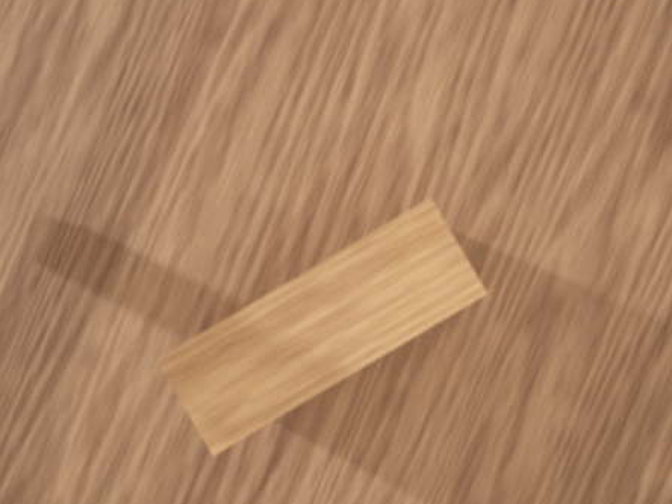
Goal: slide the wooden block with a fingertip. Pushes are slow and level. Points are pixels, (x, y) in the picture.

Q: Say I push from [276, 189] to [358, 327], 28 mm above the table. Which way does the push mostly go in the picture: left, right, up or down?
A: down

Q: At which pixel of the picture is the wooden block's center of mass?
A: [330, 319]

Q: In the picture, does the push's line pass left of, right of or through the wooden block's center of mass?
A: Right of it

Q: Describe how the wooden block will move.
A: It slides, and turns clockwise by about 35° (seen from above).
